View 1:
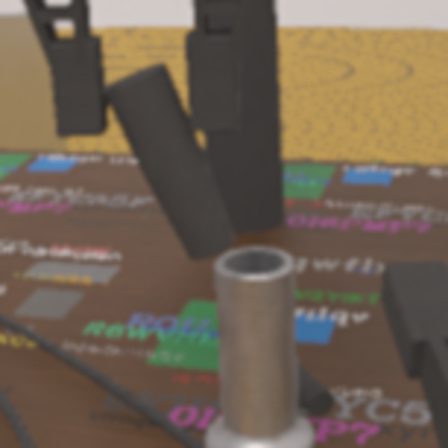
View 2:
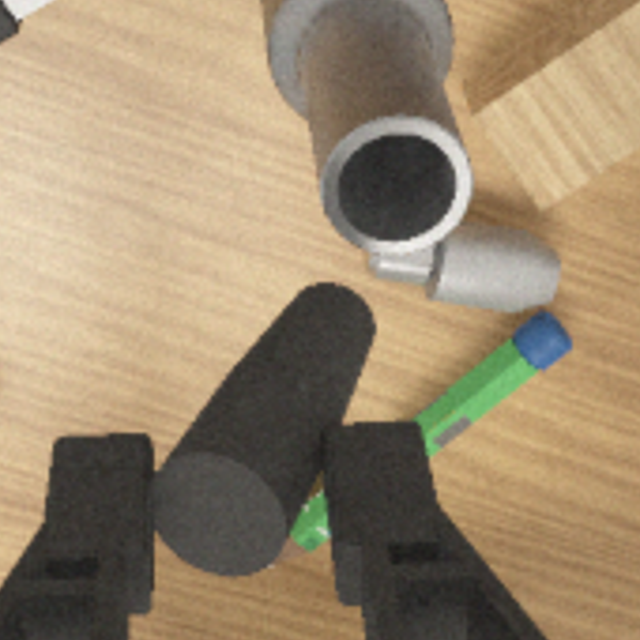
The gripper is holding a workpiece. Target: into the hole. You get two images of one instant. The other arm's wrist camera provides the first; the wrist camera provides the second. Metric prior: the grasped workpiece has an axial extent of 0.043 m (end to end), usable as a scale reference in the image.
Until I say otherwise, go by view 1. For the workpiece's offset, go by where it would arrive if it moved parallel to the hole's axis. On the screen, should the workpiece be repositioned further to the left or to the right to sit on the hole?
It should be repositioned further to the right.
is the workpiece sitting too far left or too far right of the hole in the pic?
too far left
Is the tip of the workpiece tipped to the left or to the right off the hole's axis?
right
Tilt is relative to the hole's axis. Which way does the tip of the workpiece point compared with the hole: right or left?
Right
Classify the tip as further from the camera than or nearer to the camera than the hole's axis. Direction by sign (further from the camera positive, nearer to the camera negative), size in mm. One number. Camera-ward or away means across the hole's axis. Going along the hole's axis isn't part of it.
-13
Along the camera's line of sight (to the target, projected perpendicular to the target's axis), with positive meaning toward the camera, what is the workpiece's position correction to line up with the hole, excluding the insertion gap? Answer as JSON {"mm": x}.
{"mm": -13}
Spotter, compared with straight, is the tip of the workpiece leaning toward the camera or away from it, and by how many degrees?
Toward the camera, 3°
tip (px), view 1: (212, 248)
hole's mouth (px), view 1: (254, 262)
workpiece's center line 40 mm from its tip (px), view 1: (139, 89)
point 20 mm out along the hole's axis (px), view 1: (251, 184)
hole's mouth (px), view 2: (397, 188)
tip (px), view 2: (331, 323)
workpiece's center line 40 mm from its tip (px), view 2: (225, 499)
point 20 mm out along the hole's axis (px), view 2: (416, 262)
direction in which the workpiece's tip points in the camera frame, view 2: [0.33, -0.47, 0.82]
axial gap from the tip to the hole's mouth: 10 mm
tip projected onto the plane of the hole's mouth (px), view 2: (326, 286)
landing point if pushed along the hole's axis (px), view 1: (214, 286)
